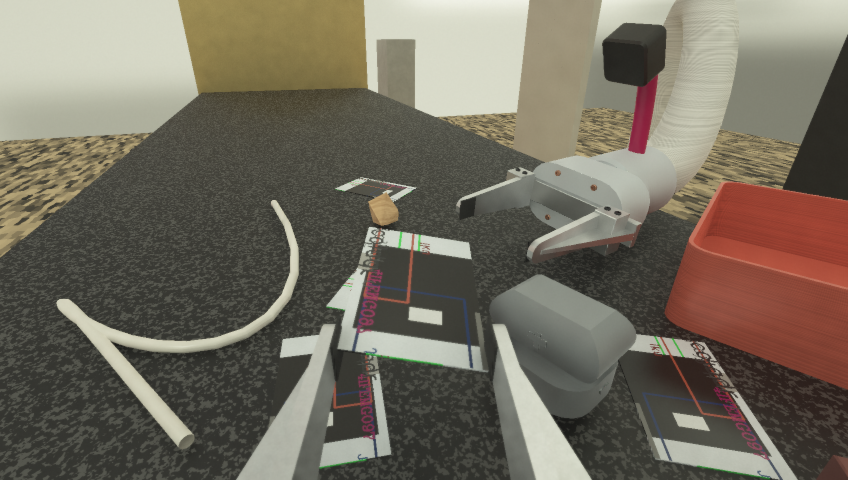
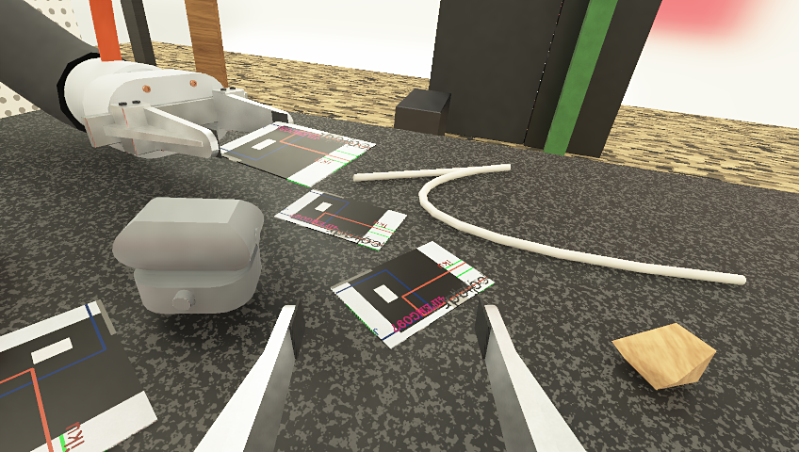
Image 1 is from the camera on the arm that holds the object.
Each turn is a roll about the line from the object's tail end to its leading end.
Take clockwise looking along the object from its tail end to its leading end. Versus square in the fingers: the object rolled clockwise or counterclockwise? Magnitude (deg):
Clockwise, 9.2°
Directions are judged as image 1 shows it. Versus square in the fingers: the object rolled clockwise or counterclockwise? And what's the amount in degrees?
Clockwise, 9.2°
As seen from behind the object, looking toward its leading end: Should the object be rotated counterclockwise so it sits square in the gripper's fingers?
Yes
